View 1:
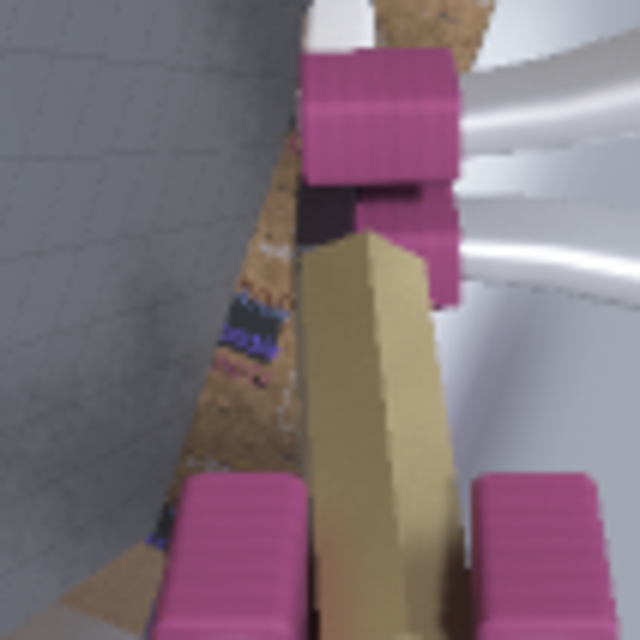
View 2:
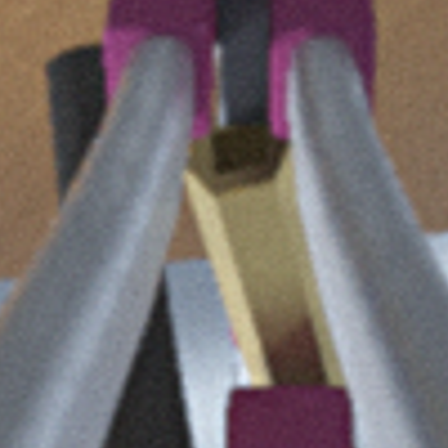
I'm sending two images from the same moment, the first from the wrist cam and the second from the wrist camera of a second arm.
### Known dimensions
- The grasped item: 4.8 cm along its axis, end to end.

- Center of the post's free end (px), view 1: (323, 277)
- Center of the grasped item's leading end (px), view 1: (358, 281)
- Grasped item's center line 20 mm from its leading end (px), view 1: (371, 427)
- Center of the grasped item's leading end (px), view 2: (239, 147)
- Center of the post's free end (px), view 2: (245, 110)
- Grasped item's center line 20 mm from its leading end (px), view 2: (270, 257)
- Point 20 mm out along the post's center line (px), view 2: (247, 213)
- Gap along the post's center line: 2.1 mm
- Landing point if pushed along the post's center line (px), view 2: (238, 136)
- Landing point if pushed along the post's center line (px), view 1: (358, 271)

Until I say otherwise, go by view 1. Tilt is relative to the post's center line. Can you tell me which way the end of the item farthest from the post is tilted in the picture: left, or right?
Right

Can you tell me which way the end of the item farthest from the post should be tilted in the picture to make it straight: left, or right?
Left

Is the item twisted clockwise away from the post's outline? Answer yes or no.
Yes

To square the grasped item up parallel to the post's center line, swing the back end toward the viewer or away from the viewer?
Toward

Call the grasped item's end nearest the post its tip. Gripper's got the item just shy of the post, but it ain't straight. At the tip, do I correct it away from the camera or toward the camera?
Away

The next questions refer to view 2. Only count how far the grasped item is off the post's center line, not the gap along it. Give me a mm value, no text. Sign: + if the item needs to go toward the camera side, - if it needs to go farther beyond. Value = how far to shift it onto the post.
-3.7

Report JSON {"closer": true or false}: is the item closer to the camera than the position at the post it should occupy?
{"closer": true}
